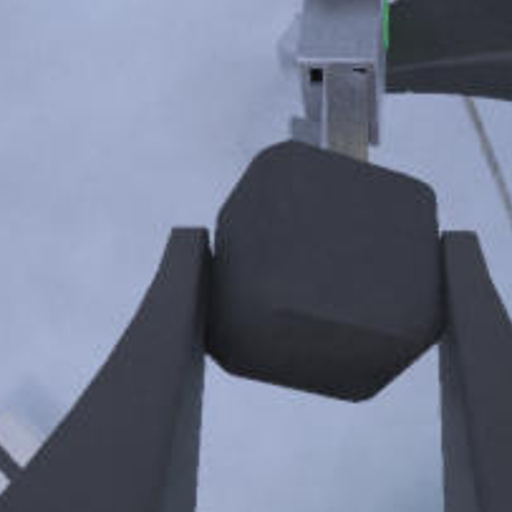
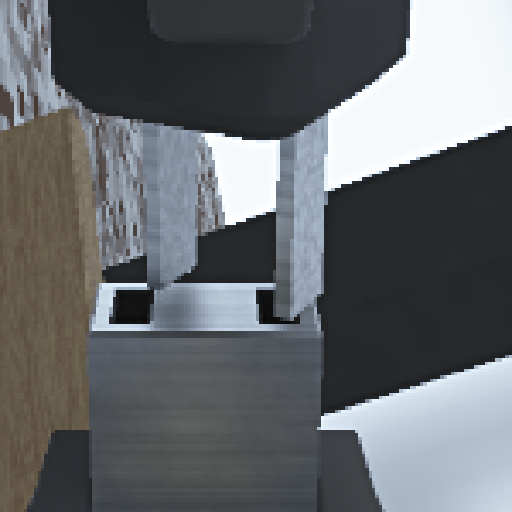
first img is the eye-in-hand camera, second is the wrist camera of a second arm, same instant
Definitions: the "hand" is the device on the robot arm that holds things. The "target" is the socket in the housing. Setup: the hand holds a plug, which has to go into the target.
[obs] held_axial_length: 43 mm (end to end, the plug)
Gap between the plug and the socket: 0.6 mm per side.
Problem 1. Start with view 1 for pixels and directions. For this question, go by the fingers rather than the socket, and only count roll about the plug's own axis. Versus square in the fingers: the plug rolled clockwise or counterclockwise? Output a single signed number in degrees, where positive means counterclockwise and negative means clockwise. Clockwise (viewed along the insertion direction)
-25
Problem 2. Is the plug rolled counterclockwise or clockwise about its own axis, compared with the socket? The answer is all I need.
clockwise
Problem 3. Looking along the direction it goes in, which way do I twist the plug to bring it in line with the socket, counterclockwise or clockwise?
Twist it 29° counterclockwise.
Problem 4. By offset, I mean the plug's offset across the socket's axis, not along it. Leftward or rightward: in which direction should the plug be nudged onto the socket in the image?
Rightward
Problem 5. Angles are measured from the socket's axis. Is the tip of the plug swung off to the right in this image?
No.
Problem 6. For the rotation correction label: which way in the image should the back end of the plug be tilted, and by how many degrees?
Left, 4°
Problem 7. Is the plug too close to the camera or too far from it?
Too close
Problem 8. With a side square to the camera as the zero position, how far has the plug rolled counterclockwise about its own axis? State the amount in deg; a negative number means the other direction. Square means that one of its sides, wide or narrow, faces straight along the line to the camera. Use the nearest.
-25
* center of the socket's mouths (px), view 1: (340, 105)
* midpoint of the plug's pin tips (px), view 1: (326, 96)
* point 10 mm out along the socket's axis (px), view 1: (335, 157)
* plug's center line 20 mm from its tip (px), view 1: (324, 204)
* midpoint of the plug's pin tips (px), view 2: (233, 293)
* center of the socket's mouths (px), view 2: (204, 306)
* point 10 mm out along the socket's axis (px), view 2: (204, 197)
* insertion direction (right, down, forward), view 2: [0.00, 0.94, 0.35]
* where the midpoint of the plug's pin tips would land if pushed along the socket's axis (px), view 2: (233, 298)
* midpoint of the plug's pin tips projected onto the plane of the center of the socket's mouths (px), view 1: (326, 94)
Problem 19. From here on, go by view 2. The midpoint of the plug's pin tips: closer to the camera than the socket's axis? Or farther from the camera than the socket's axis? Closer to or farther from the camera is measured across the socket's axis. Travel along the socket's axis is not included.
farther
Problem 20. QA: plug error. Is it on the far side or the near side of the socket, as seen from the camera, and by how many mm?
Far side, 2.0 mm
